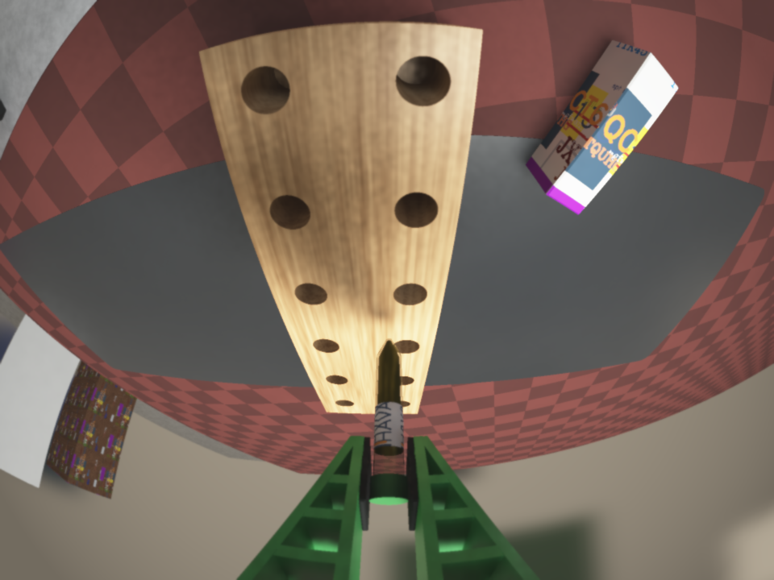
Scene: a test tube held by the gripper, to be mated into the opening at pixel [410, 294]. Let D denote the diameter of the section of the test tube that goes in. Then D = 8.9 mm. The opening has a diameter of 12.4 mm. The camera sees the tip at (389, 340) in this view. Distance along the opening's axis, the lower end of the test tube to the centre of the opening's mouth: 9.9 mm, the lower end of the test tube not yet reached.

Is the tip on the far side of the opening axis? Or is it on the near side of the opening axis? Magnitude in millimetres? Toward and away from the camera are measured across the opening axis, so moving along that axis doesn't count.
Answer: Far side, 14.5 mm
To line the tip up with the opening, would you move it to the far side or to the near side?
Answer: Near side
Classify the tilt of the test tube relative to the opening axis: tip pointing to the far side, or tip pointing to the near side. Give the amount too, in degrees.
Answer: Far side, 9 degrees
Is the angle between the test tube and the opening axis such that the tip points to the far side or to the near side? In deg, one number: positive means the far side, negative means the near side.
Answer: 9
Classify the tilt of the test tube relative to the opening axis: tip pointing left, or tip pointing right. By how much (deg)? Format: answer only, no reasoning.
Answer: 0 degrees
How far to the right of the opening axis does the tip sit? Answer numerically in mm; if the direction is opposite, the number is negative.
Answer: -8.2
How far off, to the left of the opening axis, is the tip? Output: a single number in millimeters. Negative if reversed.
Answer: 8.2
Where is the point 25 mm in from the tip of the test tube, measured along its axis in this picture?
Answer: (389, 397)
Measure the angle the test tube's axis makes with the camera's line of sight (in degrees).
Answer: 49 degrees
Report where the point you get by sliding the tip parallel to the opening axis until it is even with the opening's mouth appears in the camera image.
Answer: (389, 319)
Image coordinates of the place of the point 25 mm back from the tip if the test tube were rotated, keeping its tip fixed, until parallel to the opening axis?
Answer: (388, 402)
